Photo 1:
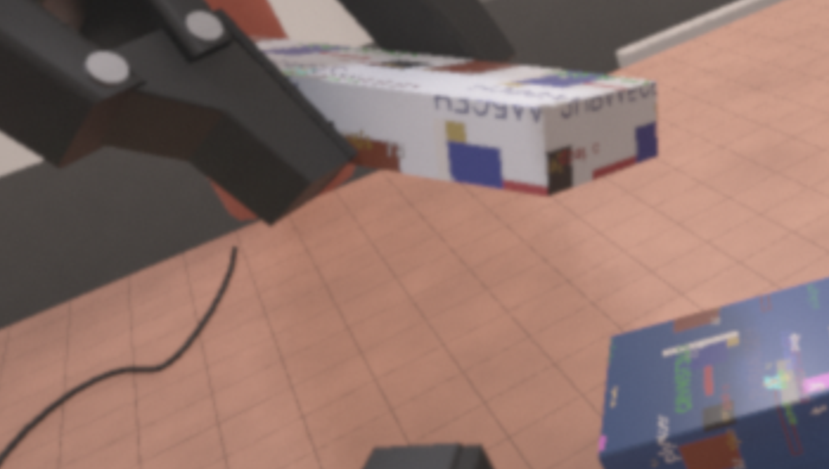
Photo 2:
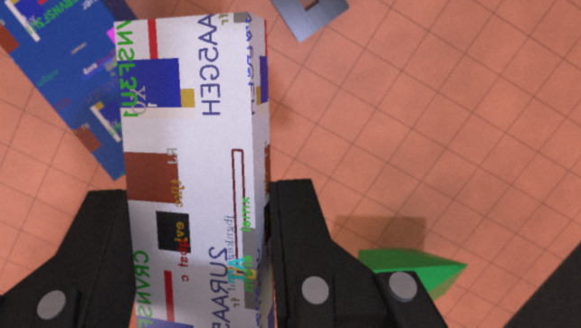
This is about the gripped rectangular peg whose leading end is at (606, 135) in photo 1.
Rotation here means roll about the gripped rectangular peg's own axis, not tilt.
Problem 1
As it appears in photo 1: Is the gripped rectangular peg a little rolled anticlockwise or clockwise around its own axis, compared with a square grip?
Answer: Clockwise
